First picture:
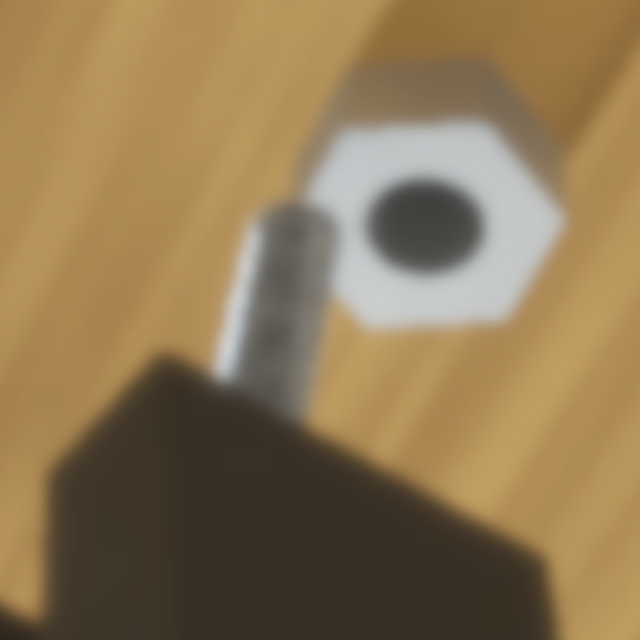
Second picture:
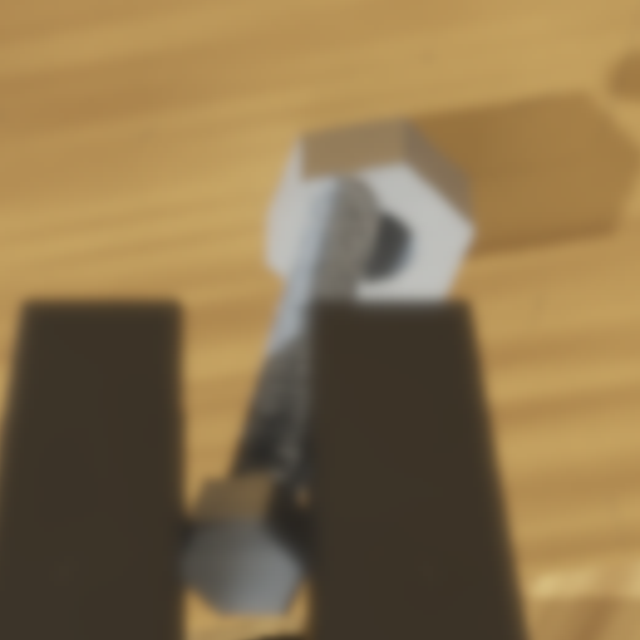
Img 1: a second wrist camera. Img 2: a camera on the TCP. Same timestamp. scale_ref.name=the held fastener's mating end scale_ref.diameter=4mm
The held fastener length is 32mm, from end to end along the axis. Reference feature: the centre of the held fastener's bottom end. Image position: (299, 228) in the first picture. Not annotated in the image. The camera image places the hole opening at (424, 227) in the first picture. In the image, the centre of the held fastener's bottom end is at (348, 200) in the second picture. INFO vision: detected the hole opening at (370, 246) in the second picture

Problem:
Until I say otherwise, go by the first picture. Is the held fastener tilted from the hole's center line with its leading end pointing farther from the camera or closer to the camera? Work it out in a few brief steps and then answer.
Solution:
Leading end at (299, 228)
10 mm back along its center line: (263, 397)
If it were straight, that would be at (285, 372)
The difference has a component of 28.9 px farther from the camera
At about 19.15 px/mm, that's 28.9 / 19.15 = 1.5 mm
Its back end leans asin(1.5 / 10) = 9° that way, so its leading end points closer to the camera
=> closer
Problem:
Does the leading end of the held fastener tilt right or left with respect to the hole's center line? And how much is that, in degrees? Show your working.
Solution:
Leading end at (299, 228)
10 mm back along its center line: (263, 397)
If it were straight, that would be at (285, 372)
The difference has a component of 21.4 px left
At about 24.44 px/mm, that's 21.4 / 24.44 = 0.9 mm
Its back end leans asin(0.9 / 10) = 5° that way, so its leading end points right
=> right, 5°
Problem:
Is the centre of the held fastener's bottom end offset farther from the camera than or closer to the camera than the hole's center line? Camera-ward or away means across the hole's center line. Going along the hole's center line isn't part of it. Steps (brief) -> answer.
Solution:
The first picture: leading end at (299, 228), hole at (424, 227)
The second picture: leading end at (348, 200), hole at (370, 246)
Let g be the gap along the axis, d the offset away from the first picture's camera, and s the offset to the right in the first picture
s ≈ -5.4 mm
In the first picture it looks 0.3 mm out along the axis: 0.59 g + 0.81 d + 0.02 s = 0.3
In the second picture it looks -1.2 mm across the axis (right is positive): -0.86 d + 0.52 s = -1.2
Solving: g = 3.3 mm, d = -1.9 mm
=> closer
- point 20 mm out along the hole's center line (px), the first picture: (409, 524)
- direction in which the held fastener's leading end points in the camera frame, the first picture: [0.17, -0.69, 0.70]
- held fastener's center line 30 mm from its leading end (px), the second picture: (245, 549)
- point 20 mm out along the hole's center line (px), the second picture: (375, 466)
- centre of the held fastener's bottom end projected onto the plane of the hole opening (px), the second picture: (347, 168)
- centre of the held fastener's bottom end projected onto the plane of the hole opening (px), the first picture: (303, 183)
